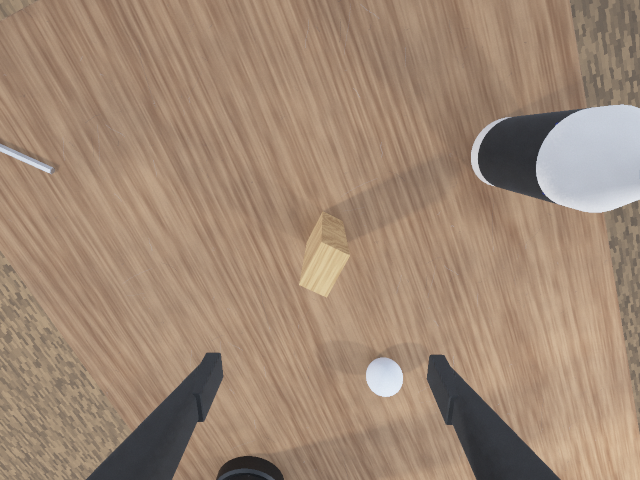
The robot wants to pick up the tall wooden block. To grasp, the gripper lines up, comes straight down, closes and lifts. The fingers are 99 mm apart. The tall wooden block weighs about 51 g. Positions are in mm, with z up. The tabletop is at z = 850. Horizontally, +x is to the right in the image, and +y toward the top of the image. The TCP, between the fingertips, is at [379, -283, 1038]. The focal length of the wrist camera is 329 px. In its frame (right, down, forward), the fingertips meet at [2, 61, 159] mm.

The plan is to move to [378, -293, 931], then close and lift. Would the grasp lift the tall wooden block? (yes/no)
no

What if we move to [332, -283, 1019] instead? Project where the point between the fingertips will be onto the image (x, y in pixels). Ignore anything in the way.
[237, 341]

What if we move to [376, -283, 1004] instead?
[319, 326]

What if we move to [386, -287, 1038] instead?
[338, 373]

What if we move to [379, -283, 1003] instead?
[324, 326]

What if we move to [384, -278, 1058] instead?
[337, 387]

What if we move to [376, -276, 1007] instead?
[319, 319]

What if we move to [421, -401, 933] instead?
[371, 399]

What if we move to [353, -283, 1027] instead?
[273, 350]
